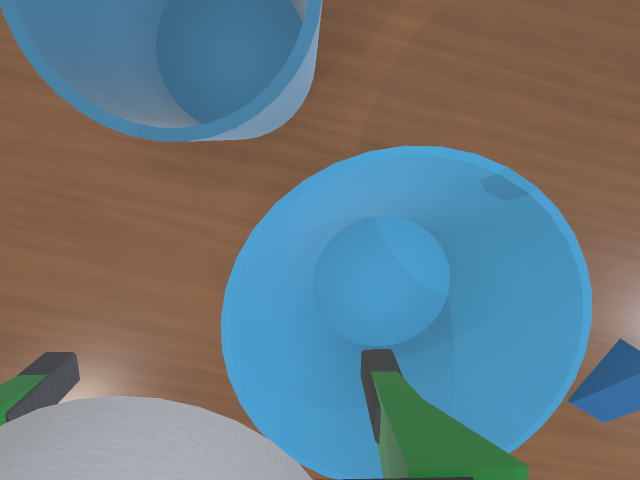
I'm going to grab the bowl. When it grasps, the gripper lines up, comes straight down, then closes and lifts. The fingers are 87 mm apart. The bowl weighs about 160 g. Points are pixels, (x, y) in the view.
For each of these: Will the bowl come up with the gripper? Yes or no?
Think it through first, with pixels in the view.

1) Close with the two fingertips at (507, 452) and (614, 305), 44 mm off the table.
Way in: clear.
Between the pads: nothing. They close 8 mm to the side of it.
Answer: No
